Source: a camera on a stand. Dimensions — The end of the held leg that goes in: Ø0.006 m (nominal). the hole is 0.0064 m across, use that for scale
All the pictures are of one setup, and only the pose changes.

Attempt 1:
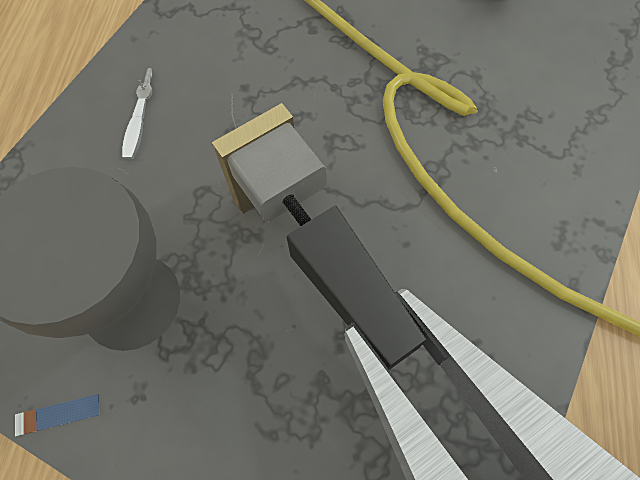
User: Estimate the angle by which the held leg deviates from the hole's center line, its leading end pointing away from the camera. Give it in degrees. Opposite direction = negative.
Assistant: 0
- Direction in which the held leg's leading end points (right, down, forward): [-0.57, -0.75, 0.34]

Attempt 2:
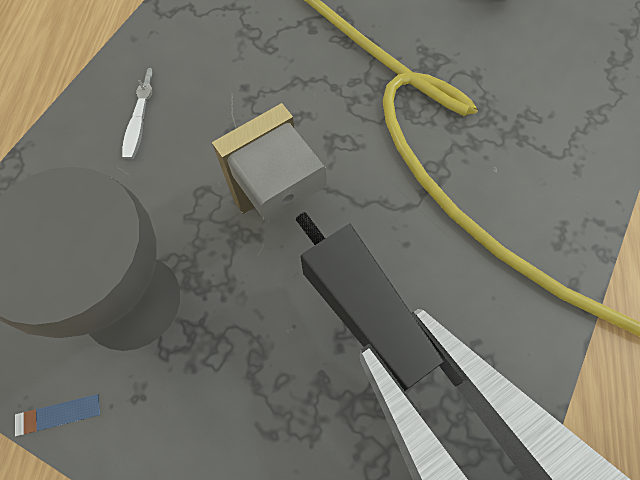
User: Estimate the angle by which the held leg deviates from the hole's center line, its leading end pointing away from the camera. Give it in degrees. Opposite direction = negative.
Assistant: 0
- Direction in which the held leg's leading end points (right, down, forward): [-0.57, -0.75, 0.34]

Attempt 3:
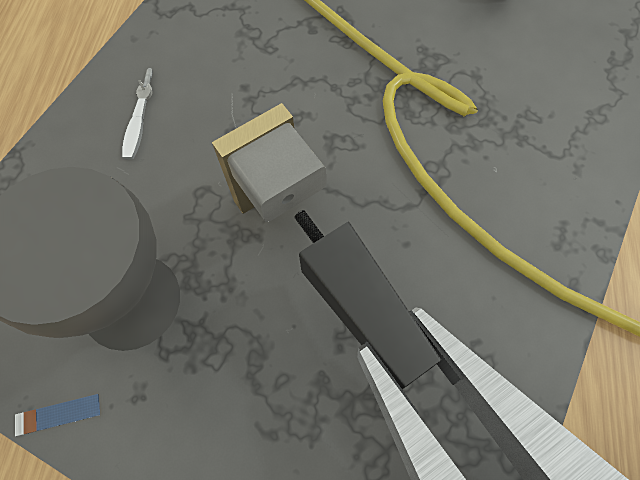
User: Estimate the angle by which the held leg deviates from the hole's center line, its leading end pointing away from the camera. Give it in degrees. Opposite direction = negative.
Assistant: 0
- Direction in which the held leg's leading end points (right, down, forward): [-0.56, -0.76, 0.33]

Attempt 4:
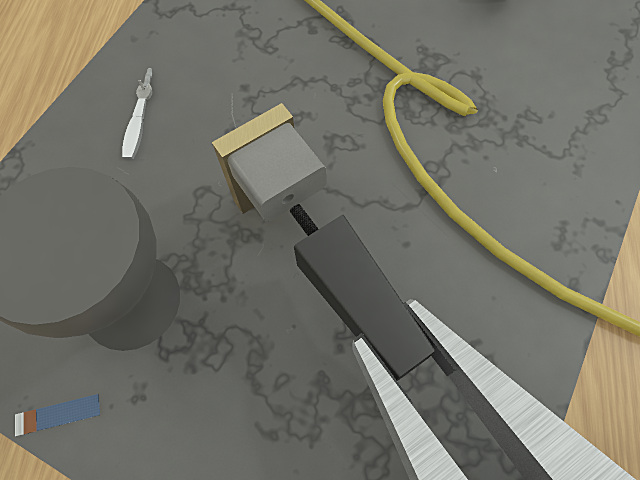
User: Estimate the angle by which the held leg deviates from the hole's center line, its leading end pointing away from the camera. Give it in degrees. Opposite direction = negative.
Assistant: 0
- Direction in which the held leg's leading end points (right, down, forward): [-0.57, -0.75, 0.34]

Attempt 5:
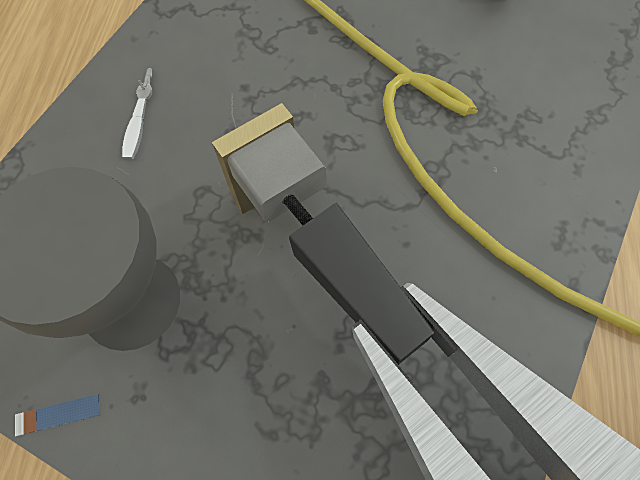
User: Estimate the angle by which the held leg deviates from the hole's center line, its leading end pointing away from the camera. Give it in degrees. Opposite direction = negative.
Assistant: -1
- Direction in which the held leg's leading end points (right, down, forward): [-0.61, -0.73, 0.32]

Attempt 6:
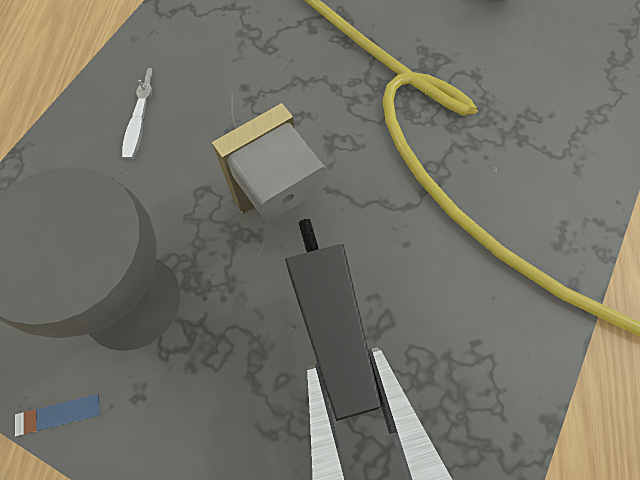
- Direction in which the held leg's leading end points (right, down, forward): [-0.26, -0.89, 0.37]

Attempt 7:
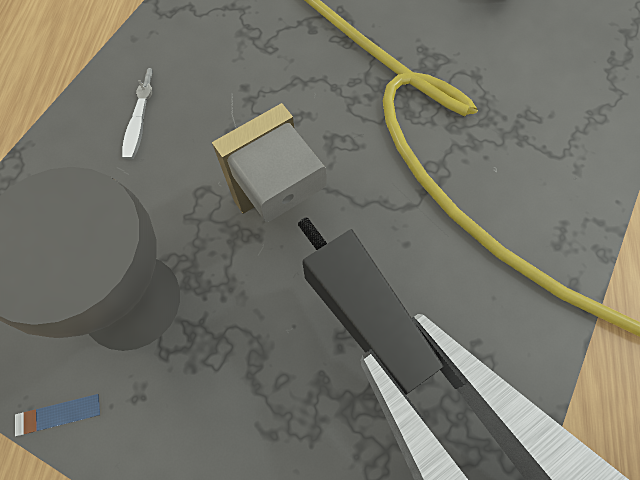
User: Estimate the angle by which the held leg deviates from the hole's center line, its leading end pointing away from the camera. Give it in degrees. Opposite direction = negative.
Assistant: 0
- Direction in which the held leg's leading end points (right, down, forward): [-0.56, -0.75, 0.34]

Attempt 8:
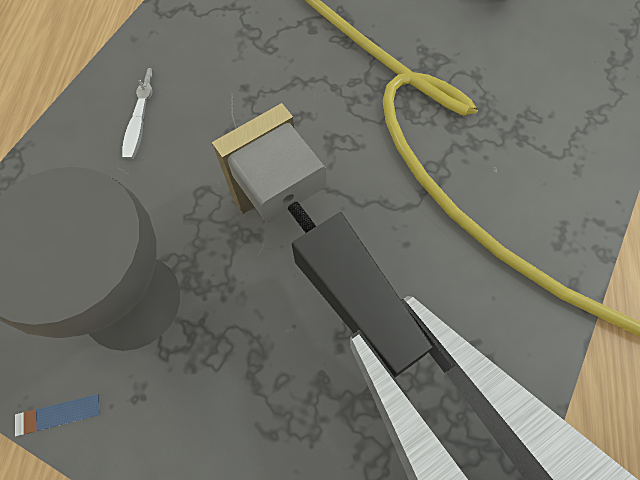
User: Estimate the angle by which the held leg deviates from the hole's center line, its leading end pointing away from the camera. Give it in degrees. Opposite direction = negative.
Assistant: 0
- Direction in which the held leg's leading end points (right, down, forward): [-0.57, -0.75, 0.34]
